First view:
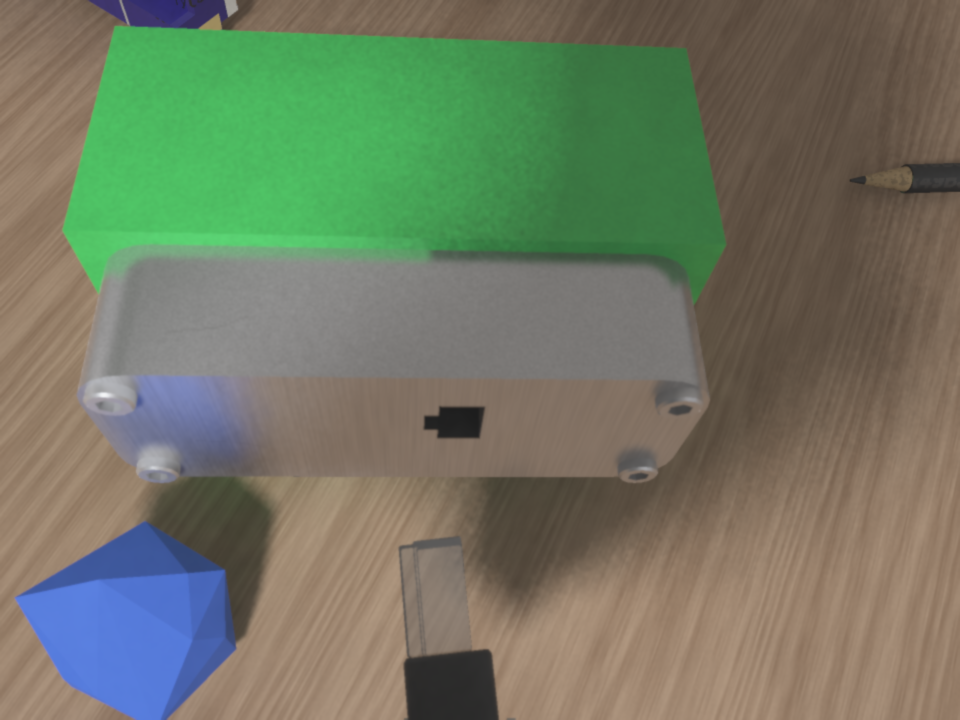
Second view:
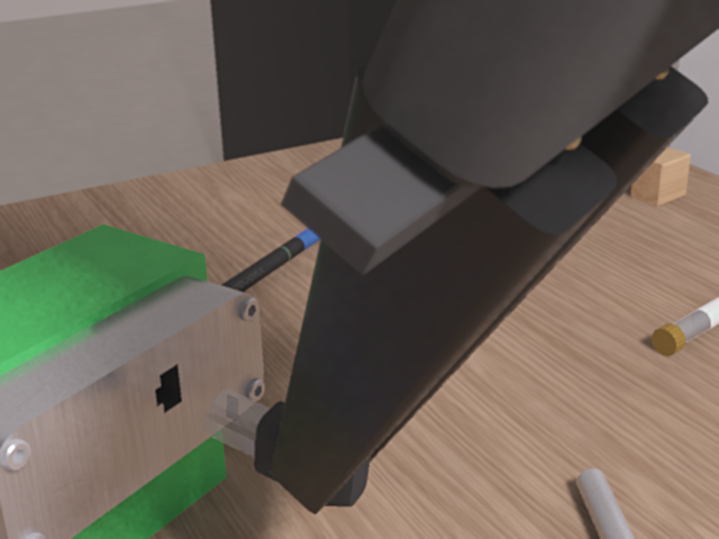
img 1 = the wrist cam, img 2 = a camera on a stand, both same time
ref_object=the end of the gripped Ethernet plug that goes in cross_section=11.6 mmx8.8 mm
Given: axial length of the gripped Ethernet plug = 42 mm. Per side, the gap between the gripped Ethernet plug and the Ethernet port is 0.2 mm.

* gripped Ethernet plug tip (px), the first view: (438,543)
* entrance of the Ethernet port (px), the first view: (460,423)
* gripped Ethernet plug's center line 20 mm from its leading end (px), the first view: (451,692)
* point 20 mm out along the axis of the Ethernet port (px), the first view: (462,548)
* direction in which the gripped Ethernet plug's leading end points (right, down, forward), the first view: [-0.11, -0.94, 0.31]
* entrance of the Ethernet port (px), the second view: (171,388)
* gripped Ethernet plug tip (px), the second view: (217,411)
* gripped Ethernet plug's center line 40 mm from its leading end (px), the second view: (354,477)
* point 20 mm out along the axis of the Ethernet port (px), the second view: (228,411)
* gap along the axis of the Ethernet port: 19.7 mm
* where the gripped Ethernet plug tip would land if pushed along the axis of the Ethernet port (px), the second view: (160,389)
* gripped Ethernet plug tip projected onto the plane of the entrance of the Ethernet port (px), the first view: (437,418)

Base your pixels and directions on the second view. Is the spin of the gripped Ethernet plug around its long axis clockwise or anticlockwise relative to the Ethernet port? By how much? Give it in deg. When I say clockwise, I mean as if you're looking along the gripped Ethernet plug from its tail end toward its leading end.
anticlockwise, 4°

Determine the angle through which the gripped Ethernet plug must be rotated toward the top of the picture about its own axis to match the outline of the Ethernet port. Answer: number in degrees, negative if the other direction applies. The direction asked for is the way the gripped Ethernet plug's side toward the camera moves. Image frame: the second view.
4

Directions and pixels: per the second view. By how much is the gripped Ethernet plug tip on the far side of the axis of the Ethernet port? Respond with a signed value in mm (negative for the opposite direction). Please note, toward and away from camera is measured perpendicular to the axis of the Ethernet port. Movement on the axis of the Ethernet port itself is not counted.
-3.8

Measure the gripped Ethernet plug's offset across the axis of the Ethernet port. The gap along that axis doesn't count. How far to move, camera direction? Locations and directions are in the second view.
3.8 mm away from the camera.

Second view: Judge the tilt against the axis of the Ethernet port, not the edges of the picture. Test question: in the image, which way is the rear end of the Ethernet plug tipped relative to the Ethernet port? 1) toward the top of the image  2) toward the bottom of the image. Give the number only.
2

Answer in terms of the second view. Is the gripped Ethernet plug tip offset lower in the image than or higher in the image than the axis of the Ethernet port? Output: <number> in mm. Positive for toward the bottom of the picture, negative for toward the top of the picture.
1.1

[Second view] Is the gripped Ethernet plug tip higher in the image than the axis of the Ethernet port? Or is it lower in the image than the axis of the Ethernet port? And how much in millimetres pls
lower, 1.1 mm

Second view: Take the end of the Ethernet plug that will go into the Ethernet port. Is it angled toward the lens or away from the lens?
Toward the lens

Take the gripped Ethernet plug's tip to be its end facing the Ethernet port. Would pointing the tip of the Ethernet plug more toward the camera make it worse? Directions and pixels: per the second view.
Yes

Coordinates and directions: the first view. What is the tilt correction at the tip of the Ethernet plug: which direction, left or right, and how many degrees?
Right, 5°
